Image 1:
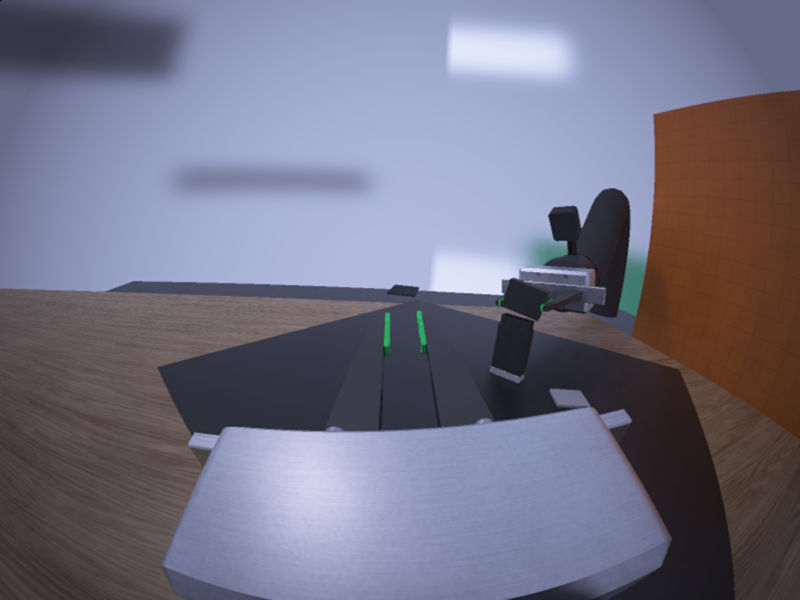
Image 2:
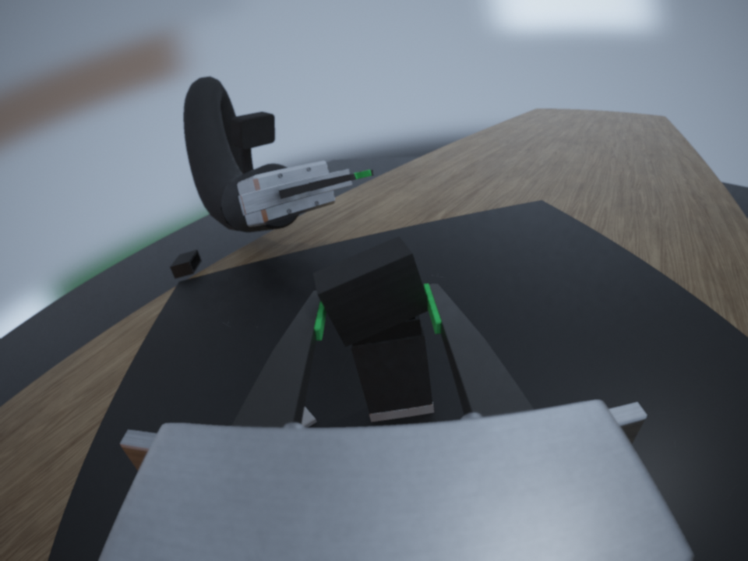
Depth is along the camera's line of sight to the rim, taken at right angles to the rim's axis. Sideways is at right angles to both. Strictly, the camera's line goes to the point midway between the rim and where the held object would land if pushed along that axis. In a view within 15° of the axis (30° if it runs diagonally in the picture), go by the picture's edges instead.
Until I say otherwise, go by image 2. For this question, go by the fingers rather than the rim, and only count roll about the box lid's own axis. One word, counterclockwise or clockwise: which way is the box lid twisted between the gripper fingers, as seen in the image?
counterclockwise
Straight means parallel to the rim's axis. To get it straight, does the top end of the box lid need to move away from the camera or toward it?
Away
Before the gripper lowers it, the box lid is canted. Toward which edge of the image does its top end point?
Left
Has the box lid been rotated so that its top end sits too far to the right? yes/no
no
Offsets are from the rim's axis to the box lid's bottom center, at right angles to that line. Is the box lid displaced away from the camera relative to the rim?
No
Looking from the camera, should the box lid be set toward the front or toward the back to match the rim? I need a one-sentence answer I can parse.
It should be set toward the back.
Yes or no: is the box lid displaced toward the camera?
Yes
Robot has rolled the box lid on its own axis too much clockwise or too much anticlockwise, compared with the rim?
anticlockwise
